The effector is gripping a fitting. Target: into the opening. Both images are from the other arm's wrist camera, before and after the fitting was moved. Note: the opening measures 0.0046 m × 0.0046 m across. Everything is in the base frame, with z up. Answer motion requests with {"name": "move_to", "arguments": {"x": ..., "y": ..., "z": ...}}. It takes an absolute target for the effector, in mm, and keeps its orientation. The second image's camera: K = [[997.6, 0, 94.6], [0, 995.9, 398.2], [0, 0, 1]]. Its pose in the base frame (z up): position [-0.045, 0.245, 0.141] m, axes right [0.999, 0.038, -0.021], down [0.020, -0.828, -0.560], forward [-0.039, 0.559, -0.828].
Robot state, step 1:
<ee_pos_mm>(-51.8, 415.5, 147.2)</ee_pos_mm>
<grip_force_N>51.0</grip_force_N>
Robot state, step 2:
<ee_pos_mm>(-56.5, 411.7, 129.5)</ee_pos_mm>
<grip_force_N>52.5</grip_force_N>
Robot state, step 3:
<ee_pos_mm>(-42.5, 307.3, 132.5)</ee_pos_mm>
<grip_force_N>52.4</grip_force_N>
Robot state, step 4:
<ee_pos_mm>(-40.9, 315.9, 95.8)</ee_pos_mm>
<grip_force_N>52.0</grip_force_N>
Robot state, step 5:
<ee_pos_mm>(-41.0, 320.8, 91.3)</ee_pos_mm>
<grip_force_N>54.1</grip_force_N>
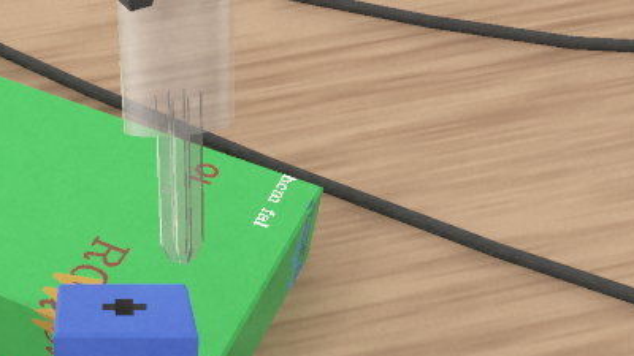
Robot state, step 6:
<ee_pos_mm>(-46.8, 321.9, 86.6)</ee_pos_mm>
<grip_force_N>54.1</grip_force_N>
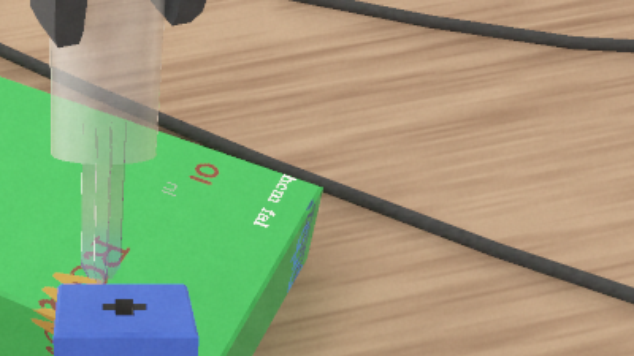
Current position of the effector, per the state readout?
(-46.8, 321.9, 86.6)
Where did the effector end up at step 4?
(-40.9, 315.9, 95.8)
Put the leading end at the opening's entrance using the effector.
{"name": "move_to", "arguments": {"x": -44.2, "y": 319.2, "z": 85.0}}
